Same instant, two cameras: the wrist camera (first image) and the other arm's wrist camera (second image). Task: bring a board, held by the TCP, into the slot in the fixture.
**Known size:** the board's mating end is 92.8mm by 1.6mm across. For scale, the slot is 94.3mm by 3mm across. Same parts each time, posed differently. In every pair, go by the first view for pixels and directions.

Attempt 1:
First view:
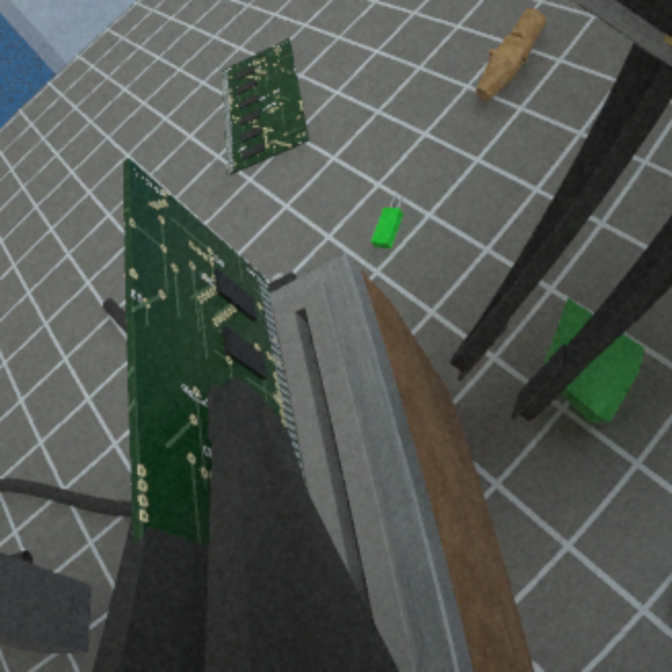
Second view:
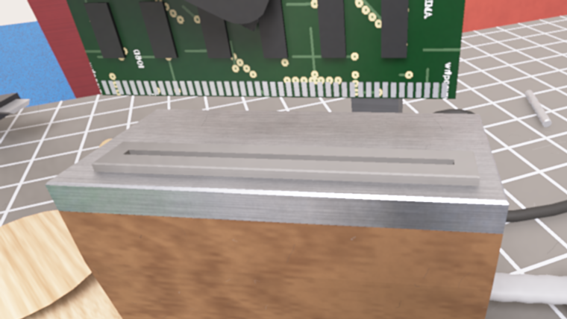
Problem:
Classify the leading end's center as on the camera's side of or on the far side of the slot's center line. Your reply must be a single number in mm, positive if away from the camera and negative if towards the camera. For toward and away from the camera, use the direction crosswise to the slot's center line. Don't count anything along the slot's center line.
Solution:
-0.6

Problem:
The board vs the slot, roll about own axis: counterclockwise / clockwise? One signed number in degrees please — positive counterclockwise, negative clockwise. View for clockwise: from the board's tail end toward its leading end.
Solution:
0

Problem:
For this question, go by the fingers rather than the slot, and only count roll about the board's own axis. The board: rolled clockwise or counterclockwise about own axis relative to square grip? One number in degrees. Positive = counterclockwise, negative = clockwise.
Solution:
-21

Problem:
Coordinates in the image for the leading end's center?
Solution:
[298, 465]

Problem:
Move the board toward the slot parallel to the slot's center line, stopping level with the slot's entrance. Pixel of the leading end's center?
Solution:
[340, 487]

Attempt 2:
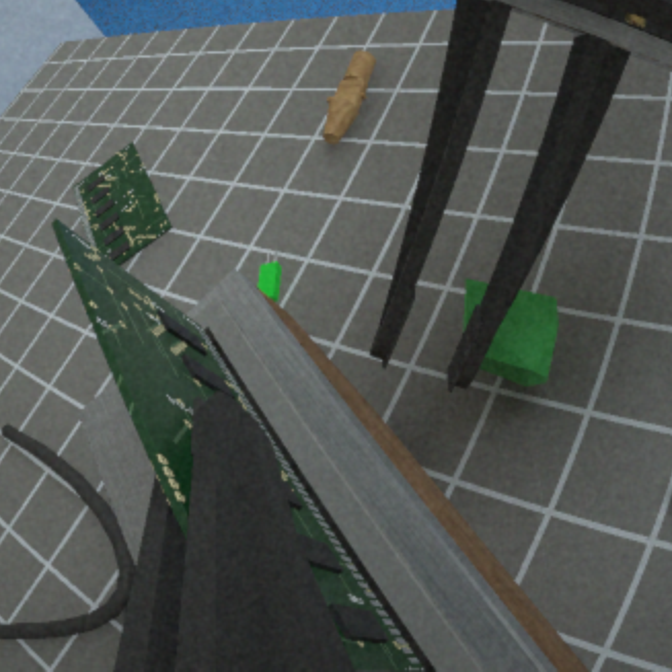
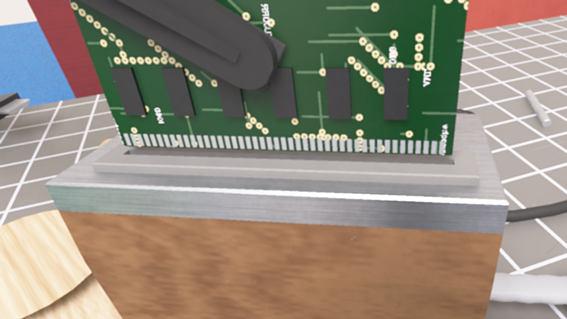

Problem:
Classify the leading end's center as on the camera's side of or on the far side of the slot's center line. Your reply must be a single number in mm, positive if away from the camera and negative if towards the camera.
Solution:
0.0

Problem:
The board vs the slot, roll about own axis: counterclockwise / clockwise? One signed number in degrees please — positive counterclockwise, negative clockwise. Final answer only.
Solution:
0

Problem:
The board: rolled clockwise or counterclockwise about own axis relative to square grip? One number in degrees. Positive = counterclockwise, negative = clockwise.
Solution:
0

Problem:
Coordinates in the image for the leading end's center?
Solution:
[289, 473]

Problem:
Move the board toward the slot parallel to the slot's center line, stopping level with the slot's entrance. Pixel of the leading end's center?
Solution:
[295, 476]

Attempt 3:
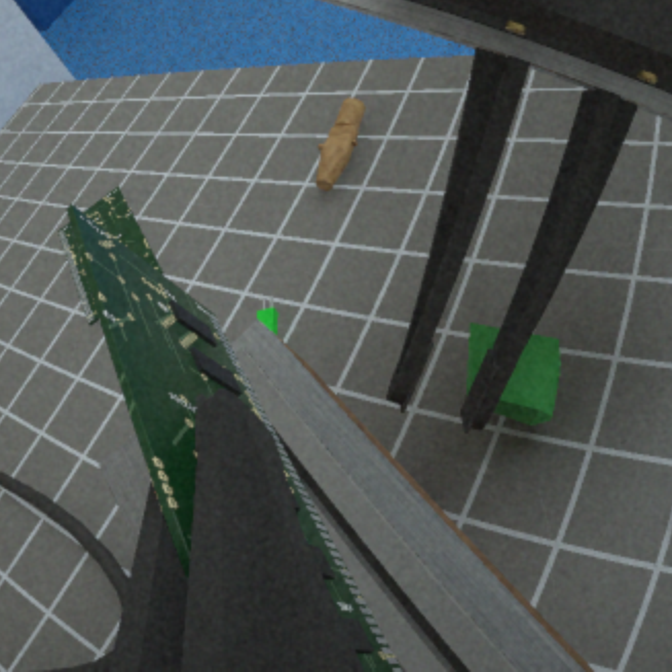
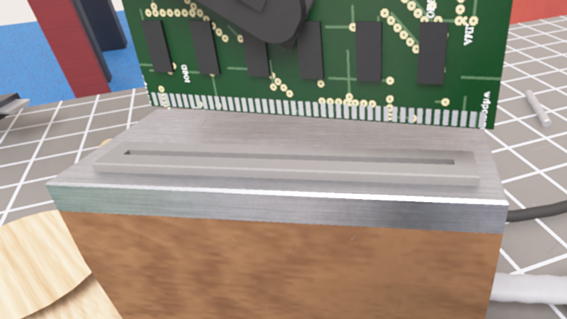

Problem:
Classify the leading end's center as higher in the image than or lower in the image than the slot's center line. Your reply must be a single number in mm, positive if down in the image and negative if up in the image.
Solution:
-7.9

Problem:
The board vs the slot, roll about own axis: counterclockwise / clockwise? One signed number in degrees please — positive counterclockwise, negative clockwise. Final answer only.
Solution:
-8

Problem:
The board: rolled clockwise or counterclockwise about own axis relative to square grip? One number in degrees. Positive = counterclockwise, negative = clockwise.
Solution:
-5

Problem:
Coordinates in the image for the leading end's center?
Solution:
[291, 471]

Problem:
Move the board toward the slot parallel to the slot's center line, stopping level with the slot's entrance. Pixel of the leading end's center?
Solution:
[321, 489]

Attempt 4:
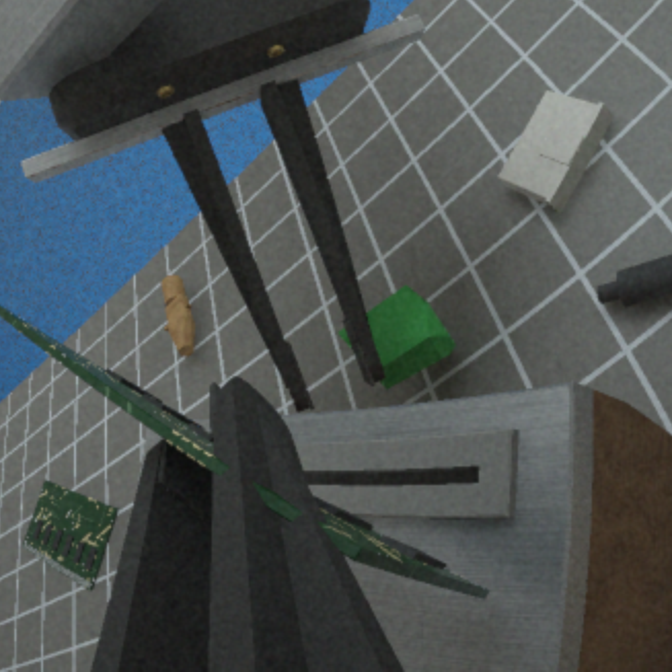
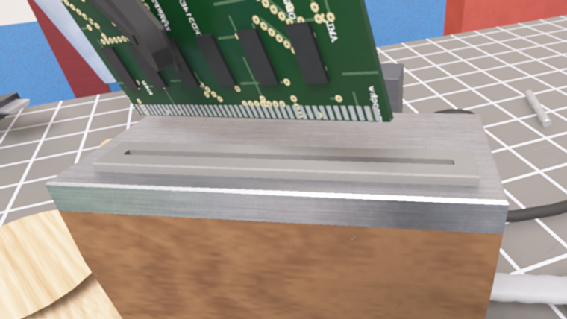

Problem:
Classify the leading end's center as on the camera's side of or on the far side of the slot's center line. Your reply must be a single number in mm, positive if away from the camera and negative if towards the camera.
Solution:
-10.8

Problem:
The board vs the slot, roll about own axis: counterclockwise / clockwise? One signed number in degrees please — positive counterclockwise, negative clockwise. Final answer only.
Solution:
-22

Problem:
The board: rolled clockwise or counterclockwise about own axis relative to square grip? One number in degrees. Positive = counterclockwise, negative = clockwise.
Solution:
23

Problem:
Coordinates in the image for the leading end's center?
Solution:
[279, 481]

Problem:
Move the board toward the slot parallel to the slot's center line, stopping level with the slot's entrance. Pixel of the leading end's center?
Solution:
[318, 487]
